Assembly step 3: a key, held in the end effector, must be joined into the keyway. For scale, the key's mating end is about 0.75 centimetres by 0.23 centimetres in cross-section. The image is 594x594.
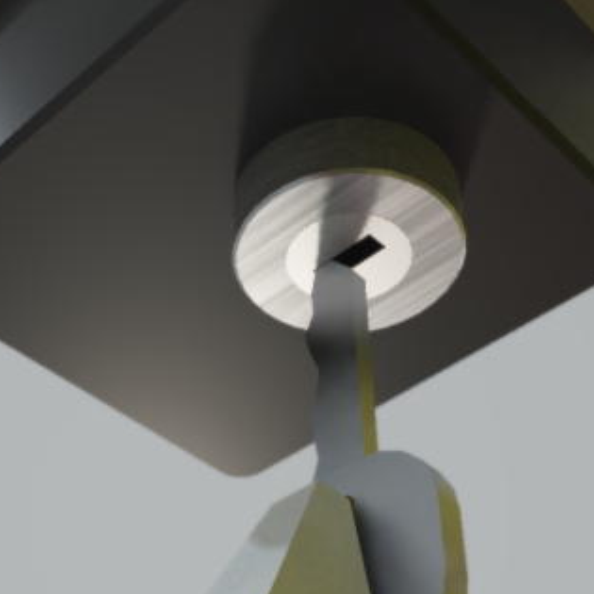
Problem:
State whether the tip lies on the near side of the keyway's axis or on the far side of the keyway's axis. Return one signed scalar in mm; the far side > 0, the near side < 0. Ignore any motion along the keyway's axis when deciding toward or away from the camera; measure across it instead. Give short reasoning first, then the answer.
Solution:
Tip at (330, 270), keyway at (348, 258)
Gap along the axis ≈ 0.2 mm
Pushed straight in, it lands at (330, 269)
Its miss has a component of 9.2 px to the far side
Scale that way ≈ 6.5 px/mm
Offset = 9.2 / 6.5 = 1.4 mm
Answer: 1.4
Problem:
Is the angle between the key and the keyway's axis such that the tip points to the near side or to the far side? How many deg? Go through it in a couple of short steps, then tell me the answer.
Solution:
If it were straight, the key would be seen about 46° from end-on
It's seen about 46° from end-on
Its rear end leans 46 - 46 = 0°
Answer: 0°
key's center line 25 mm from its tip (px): (340, 456)
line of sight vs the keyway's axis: 46°
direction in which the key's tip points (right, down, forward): [0.02, -0.83, 0.56]
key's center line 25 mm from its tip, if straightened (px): (340, 456)
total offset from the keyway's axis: 2.5 mm
